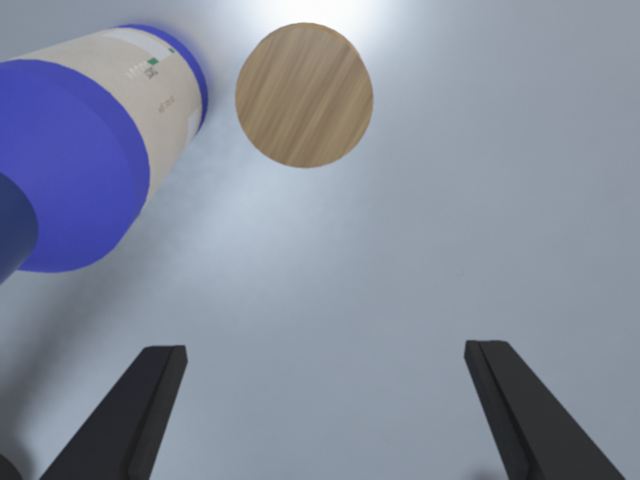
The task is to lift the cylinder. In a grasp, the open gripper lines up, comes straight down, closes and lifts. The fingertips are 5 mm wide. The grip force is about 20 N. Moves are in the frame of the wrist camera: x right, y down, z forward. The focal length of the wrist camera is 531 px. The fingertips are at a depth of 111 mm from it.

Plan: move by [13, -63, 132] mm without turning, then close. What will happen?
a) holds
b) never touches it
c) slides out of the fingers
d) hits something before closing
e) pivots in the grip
d

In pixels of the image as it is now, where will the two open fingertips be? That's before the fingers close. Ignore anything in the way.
[287, 153] and [413, 150]

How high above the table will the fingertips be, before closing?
5 mm

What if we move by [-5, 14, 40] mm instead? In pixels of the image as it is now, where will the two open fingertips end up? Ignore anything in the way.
[204, 372] and [408, 369]

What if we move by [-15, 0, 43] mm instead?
[173, 320] and [372, 317]

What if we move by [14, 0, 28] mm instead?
[267, 329] and [488, 326]

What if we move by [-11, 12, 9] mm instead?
[149, 396] and [406, 392]

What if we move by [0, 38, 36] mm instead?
[219, 461] and [428, 458]

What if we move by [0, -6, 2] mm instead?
[189, 324] and [461, 319]
